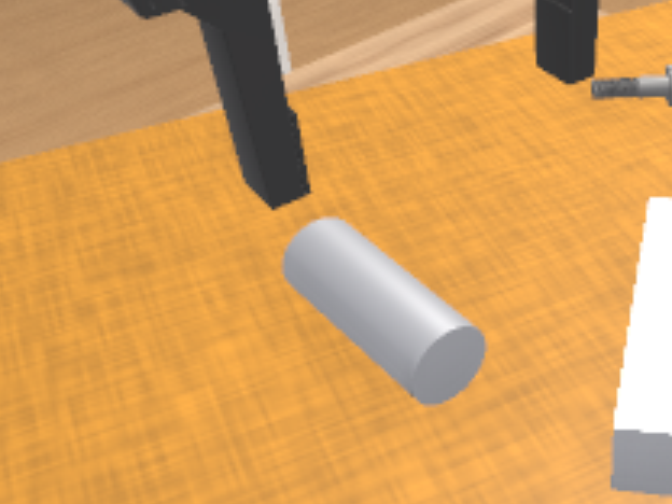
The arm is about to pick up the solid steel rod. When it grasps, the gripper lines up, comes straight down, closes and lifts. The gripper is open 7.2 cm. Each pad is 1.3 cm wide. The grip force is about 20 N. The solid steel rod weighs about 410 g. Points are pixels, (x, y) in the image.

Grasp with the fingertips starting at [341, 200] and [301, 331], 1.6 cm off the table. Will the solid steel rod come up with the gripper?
No
